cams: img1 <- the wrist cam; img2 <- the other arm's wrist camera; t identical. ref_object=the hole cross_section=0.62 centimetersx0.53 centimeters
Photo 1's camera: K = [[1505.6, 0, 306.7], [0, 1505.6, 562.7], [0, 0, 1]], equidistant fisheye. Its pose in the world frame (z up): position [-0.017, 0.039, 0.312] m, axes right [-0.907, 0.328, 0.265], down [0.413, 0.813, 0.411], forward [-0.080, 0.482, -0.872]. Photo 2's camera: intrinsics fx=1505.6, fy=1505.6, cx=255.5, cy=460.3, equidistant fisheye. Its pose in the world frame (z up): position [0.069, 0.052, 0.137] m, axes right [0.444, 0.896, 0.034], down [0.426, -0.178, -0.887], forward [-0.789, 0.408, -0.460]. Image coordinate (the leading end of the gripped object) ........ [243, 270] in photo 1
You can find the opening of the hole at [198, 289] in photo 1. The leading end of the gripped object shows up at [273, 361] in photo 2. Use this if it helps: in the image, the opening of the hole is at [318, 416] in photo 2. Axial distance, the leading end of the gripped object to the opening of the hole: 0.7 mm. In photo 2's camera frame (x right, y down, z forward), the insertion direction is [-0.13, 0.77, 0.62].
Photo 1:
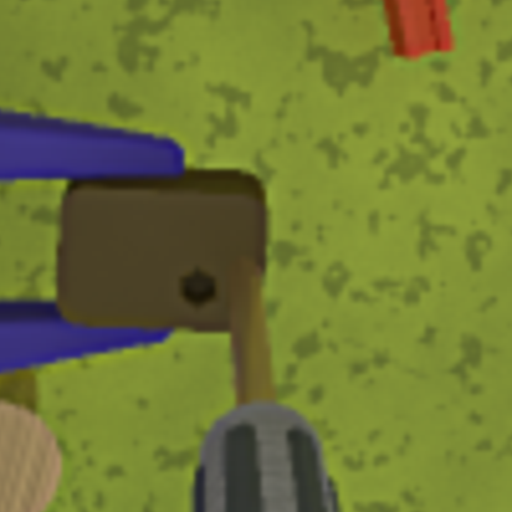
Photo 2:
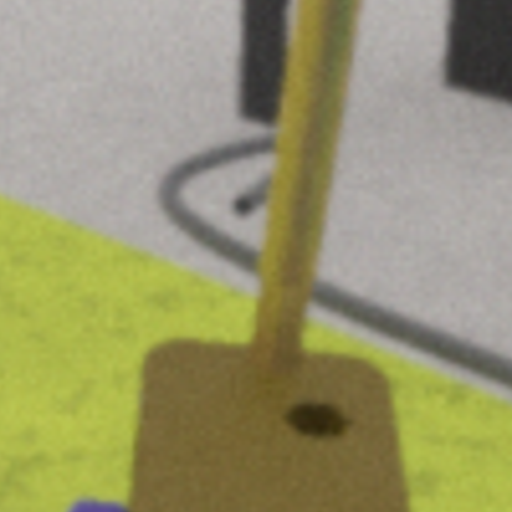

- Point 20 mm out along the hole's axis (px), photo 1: [197, 332]
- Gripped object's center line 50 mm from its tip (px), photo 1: [254, 386]
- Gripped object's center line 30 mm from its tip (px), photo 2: [318, 71]
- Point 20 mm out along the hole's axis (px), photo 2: [354, 228]
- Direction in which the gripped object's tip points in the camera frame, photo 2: [-0.12, 0.78, 0.62]
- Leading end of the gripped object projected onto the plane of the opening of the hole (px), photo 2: [272, 367]
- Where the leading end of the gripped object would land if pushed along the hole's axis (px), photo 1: [243, 268]
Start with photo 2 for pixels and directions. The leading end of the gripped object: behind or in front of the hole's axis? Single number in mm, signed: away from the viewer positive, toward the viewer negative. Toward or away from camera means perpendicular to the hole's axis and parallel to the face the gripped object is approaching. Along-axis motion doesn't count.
6.4
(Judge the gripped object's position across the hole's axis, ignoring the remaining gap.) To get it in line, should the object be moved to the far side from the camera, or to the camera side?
To the camera side, 6.4 mm.
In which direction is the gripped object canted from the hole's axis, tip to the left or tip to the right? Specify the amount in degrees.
Right, 1 deg
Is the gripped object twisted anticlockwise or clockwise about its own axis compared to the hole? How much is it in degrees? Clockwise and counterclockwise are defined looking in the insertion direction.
Hard to tell from this view: probably between 15 deg anticlockwise and 49 deg anticlockwise. I'd look again from closer, or from another side.
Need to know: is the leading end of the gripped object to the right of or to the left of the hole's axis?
Left
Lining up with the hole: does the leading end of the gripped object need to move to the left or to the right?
Right
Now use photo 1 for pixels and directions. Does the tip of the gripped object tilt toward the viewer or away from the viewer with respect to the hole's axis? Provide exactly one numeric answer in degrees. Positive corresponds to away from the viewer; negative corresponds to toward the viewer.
1
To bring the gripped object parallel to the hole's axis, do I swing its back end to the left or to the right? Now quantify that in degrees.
Left, 1 deg
